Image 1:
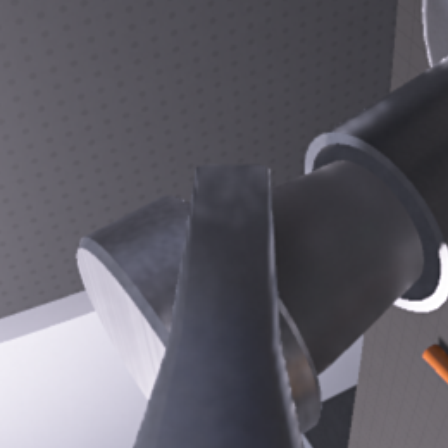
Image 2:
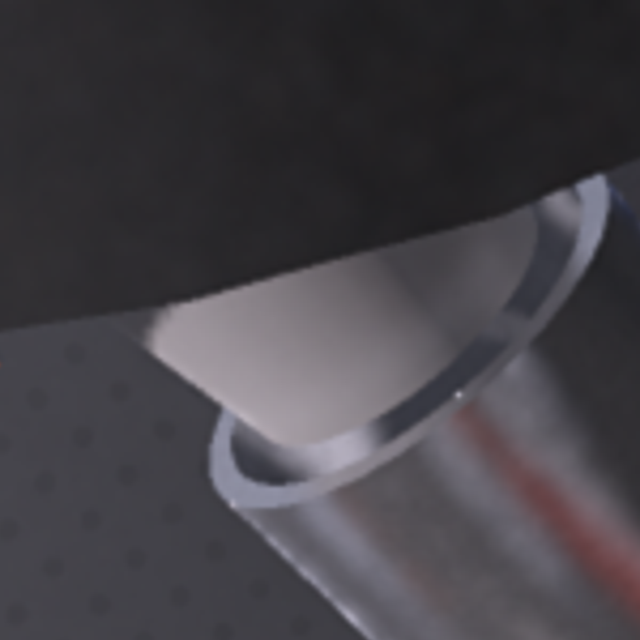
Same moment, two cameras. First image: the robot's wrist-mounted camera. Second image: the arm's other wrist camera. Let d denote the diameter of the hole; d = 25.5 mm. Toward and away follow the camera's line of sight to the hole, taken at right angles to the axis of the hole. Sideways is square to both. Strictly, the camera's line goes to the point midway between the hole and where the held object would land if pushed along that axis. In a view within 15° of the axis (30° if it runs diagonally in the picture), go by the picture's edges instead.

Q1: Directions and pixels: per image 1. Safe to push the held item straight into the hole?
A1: Yes. It's lined up and straight, so slide it straight in.
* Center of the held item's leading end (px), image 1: (370, 224)
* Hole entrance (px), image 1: (372, 225)
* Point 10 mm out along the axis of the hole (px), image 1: (316, 263)
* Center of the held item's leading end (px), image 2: (394, 318)
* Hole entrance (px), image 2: (399, 321)
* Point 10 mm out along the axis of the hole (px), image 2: (284, 199)
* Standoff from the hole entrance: 0.2 mm
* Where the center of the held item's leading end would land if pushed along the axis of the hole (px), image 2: (396, 321)
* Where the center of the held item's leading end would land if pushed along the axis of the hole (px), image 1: (371, 224)
